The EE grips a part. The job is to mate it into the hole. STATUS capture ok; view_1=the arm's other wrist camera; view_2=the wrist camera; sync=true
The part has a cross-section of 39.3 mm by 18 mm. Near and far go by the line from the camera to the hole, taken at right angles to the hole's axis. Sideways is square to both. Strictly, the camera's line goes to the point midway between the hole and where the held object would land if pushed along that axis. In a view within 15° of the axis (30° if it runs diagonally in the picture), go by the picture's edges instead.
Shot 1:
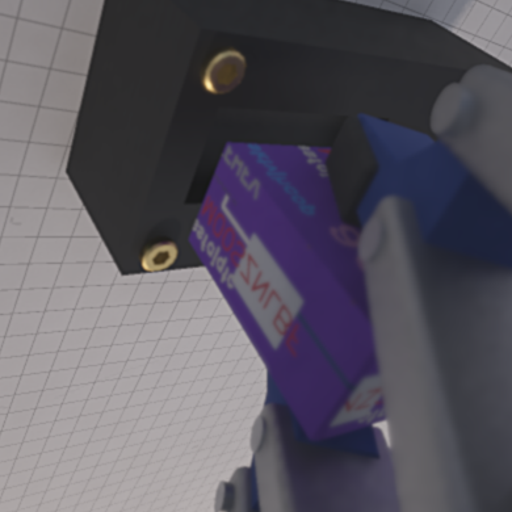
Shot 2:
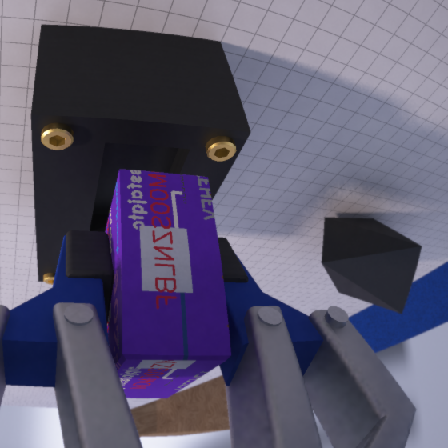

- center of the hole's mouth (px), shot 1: [292, 159]
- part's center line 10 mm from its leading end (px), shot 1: [339, 229]
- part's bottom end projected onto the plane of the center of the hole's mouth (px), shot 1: [269, 153]
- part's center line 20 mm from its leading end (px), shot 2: [149, 303]
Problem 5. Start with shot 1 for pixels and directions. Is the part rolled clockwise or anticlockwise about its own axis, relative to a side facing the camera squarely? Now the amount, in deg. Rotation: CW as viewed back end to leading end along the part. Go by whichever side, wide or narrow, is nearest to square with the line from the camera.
35° anticlockwise
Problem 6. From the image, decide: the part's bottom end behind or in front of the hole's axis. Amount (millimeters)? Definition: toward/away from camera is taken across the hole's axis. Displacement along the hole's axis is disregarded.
6 mm in front
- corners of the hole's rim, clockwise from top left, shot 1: [218, 107], [389, 118], [347, 197], [183, 204]
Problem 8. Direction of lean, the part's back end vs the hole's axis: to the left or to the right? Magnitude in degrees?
2° left
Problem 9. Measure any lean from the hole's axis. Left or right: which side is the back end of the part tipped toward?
Left
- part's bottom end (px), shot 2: [145, 223]
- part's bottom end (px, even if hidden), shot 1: [305, 190]
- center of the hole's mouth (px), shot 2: [133, 196]
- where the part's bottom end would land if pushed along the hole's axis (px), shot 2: [142, 183]
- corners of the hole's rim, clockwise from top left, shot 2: [105, 142], [190, 149], [152, 235], [89, 232]
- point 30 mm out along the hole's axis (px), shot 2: [138, 307]
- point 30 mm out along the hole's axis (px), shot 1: [399, 267]
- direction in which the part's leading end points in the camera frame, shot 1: [-0.44, -0.63, 0.65]
